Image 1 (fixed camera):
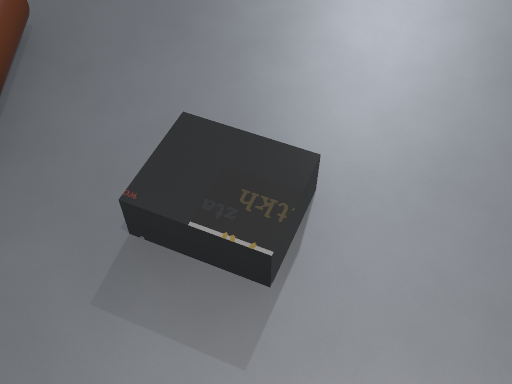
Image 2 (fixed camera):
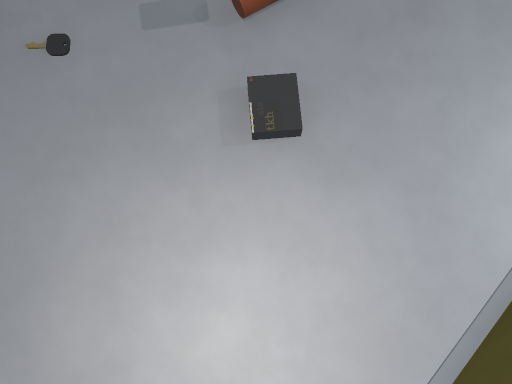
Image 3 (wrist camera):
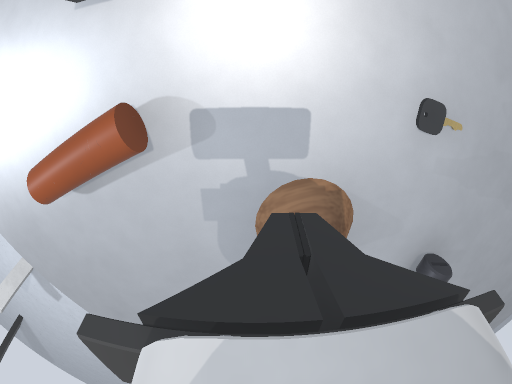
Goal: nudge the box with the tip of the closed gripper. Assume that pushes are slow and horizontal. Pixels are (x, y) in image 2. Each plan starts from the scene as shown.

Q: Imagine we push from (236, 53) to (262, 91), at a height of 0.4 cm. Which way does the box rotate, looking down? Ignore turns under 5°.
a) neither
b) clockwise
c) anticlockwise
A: a

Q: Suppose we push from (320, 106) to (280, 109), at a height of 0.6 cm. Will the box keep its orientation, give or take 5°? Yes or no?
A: Yes

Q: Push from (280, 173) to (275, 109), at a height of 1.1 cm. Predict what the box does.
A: It slides along with almost no turn.

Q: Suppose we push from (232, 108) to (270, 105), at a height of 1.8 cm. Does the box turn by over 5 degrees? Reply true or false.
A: false

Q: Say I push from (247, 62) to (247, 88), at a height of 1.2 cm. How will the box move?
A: It slides, and turns counterclockwise by about 10° (seen from above).

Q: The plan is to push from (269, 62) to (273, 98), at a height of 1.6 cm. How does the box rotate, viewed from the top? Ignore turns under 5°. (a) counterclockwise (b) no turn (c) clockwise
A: b

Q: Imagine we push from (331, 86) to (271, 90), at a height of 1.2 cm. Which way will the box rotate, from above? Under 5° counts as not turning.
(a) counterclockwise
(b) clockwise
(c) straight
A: a

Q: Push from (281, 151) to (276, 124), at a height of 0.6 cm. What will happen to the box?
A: It slides along with almost no turn.

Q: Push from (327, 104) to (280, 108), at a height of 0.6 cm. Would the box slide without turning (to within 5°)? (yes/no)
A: yes
